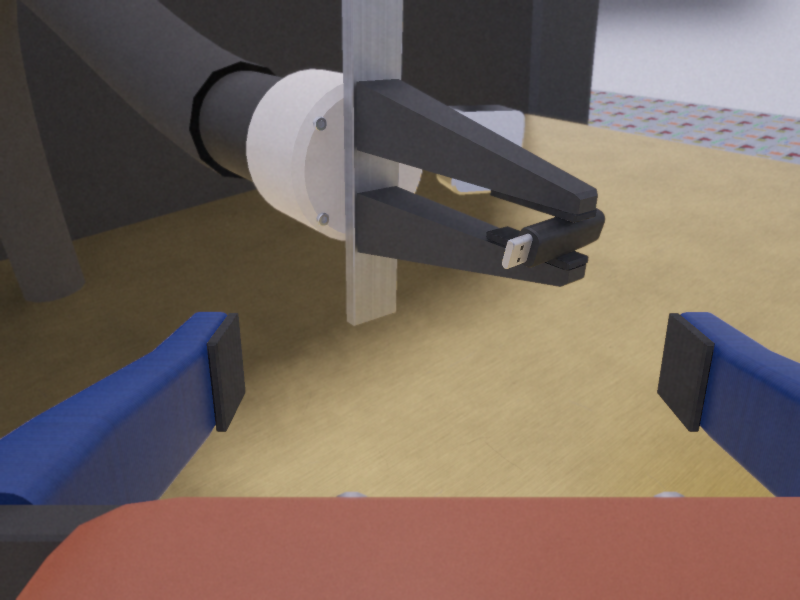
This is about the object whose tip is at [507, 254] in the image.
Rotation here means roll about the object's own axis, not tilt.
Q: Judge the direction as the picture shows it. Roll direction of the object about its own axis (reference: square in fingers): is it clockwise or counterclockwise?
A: Clockwise

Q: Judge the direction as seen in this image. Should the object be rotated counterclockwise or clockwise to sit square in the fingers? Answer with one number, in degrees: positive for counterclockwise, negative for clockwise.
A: 12

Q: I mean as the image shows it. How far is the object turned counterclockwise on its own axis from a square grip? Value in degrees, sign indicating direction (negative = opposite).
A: -12

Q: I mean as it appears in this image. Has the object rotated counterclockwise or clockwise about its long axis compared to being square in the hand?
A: Clockwise
